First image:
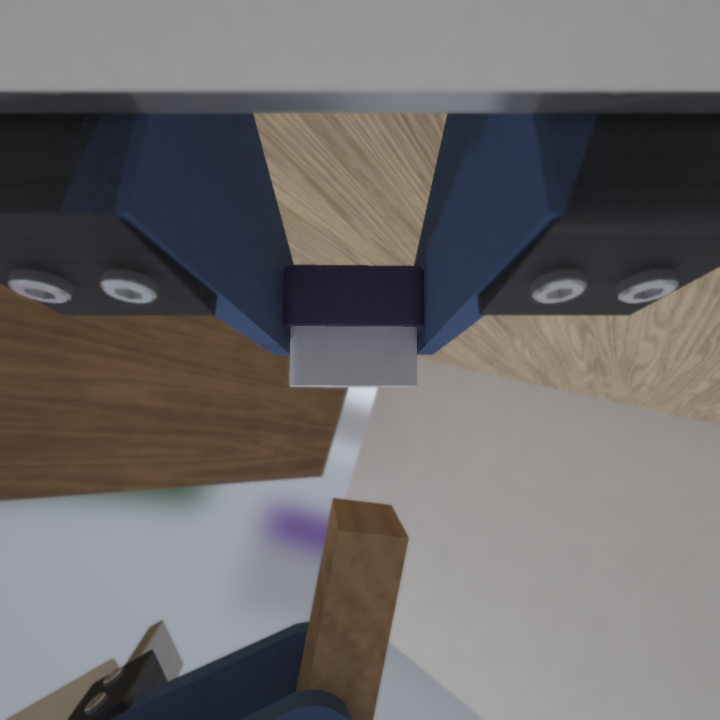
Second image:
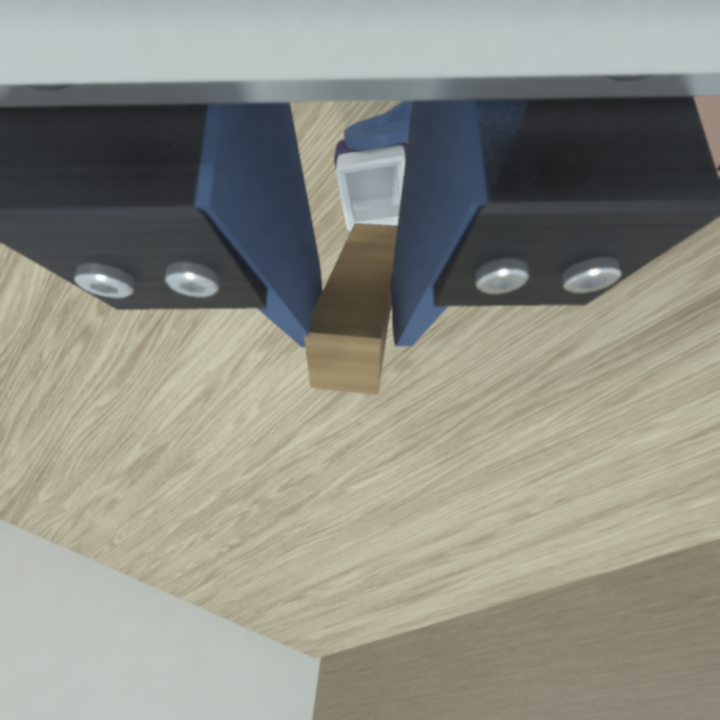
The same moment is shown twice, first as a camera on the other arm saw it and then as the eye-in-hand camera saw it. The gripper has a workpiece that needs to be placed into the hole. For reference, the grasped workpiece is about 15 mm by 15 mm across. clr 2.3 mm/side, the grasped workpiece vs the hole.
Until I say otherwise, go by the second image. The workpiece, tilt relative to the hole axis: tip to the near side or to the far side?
Far side

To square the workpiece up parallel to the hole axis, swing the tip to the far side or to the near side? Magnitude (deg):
Near side, 10 degrees

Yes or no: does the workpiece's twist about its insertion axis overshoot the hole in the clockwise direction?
Yes

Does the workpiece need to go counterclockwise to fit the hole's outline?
Yes

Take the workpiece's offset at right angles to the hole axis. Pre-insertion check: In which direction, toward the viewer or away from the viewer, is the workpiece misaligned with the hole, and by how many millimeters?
Away from the viewer, 3.3 mm

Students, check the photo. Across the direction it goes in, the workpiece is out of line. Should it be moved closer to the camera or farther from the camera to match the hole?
Closer

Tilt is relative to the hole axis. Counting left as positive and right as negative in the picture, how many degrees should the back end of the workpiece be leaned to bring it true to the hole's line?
-7°

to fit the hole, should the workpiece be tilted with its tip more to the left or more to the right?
left
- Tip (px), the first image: [368, 516]
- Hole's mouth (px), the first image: [353, 386]
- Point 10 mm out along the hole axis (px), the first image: [353, 430]
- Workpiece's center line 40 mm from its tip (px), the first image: [335, 686]
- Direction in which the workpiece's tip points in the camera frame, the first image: [0.19, -0.98, -0.02]
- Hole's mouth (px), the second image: [374, 197]
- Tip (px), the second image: [376, 246]
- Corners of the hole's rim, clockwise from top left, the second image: [344, 175], [397, 166], [401, 217], [353, 224]
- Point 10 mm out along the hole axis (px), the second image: [374, 209]
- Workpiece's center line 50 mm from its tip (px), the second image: [352, 329]
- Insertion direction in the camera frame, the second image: [0.02, -0.76, 0.65]
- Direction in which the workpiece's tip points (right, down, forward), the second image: [0.14, -0.63, 0.76]
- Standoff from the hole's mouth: 29.1 mm
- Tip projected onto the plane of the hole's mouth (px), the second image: [375, 205]
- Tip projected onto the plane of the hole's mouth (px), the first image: [368, 386]

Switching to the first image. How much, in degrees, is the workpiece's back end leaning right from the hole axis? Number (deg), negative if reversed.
-11

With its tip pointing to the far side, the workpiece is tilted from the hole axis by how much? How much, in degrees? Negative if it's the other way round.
-5
